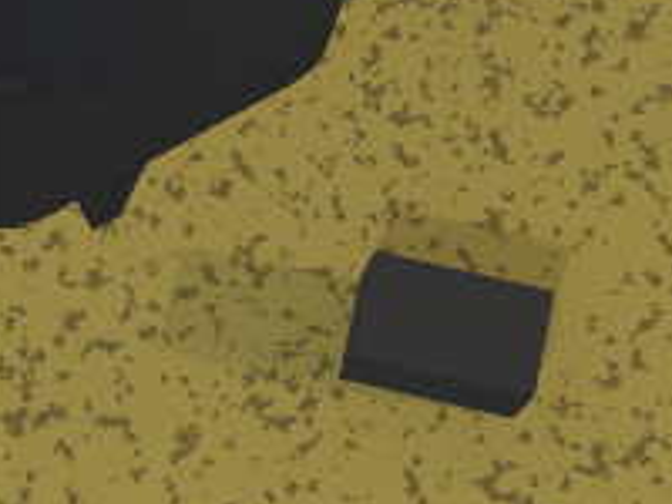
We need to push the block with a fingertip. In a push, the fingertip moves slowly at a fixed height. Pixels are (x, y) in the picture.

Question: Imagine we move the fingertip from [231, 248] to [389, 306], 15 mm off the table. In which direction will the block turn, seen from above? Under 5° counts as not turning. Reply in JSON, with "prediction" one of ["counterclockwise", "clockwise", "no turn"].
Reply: {"prediction": "no turn"}
